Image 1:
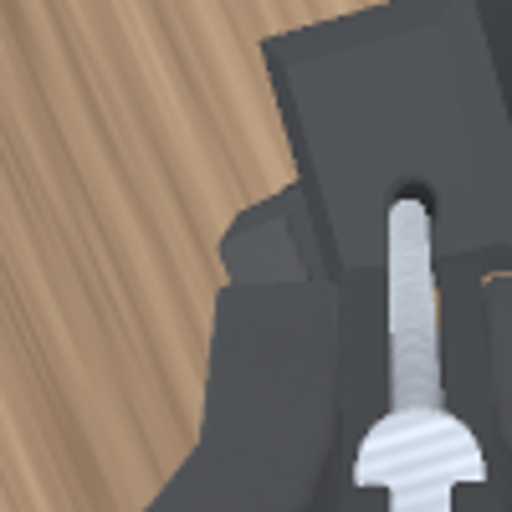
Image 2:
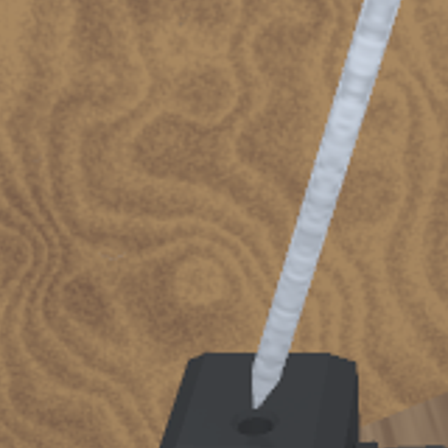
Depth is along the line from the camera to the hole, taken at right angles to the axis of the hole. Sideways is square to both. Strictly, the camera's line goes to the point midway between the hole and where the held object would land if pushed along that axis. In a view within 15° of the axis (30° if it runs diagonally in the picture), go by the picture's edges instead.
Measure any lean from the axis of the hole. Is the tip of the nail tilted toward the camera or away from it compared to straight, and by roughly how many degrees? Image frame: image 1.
Away from the camera, 17°

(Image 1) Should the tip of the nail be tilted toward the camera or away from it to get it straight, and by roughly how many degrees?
Toward the camera, 17°

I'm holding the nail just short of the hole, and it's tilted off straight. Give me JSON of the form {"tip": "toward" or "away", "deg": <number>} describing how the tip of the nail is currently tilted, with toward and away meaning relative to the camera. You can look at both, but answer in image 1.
{"tip": "away", "deg": 17}
